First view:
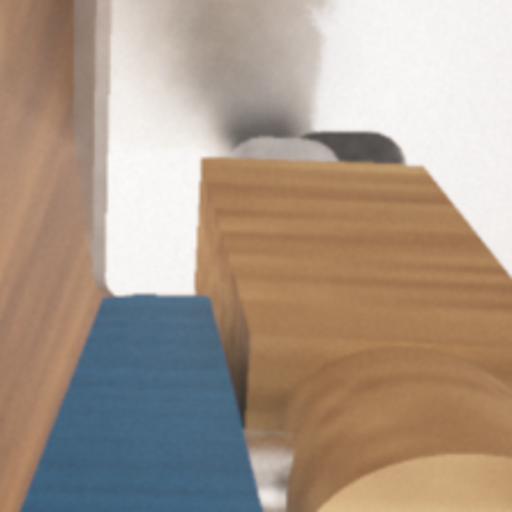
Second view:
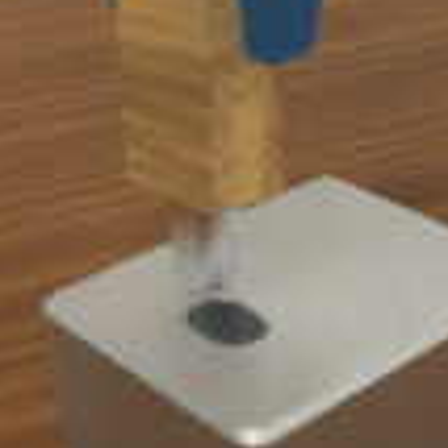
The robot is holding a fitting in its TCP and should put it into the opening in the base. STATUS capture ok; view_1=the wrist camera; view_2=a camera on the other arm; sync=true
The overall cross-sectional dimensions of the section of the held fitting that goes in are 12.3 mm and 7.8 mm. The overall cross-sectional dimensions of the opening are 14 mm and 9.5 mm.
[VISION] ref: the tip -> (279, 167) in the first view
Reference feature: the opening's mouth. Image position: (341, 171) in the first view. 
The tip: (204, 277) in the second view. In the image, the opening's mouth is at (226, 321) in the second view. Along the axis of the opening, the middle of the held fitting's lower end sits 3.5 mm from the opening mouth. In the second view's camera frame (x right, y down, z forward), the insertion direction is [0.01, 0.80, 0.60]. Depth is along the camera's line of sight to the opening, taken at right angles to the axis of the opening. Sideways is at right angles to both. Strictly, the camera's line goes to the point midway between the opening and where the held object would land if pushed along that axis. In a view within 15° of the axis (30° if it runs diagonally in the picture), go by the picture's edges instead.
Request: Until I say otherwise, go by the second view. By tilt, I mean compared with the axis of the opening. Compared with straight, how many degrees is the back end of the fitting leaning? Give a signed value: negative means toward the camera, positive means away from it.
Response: +7.1°
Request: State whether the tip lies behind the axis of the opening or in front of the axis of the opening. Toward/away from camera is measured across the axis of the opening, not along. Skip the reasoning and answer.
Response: Behind
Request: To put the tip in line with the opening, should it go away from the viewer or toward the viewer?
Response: Toward
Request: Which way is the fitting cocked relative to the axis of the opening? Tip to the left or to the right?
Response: Left
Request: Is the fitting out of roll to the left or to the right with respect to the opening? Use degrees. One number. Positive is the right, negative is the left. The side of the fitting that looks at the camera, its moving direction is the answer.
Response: -1.4
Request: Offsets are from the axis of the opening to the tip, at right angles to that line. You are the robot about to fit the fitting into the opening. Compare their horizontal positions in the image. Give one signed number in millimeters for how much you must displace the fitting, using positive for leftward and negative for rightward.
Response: -3.0 mm
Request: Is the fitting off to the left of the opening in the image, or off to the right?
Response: It's off to the left.
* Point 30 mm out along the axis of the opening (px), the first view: (441, 339)
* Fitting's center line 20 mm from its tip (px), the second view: (202, 154)
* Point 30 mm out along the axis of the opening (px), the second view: (216, 138)
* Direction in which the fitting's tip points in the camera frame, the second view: [-0.02, 0.87, 0.49]
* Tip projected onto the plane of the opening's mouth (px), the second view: (205, 296)
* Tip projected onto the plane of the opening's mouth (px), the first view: (272, 152)
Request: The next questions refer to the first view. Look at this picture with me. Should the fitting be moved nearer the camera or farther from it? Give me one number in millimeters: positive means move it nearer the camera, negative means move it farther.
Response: -6.0 mm
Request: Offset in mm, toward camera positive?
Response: 6.0 mm
